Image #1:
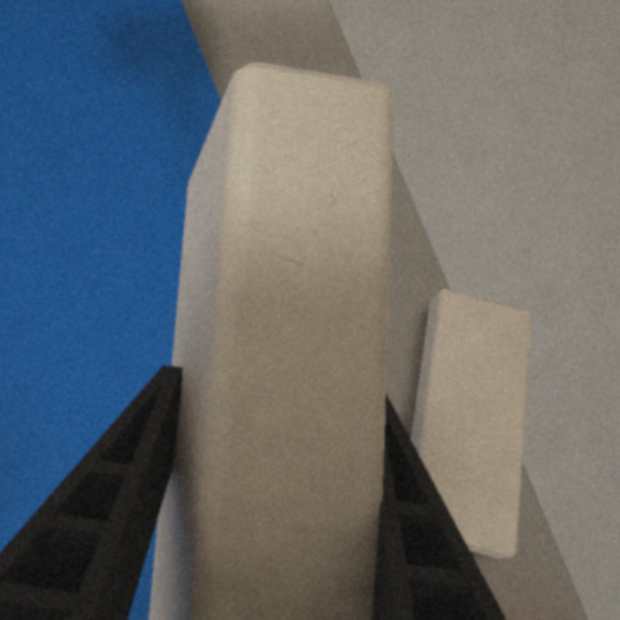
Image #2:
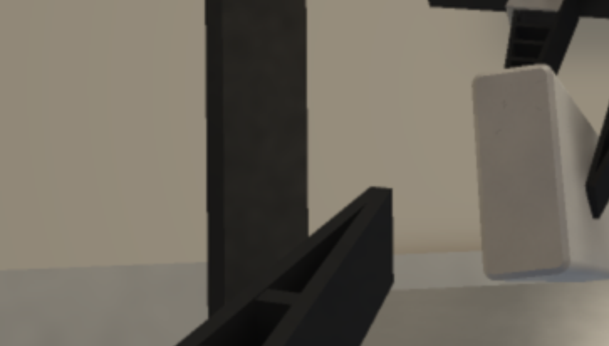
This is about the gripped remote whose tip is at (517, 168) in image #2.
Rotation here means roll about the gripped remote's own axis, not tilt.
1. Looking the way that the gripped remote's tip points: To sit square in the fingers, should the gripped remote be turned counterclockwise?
Yes
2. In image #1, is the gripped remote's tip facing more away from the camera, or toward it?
Away
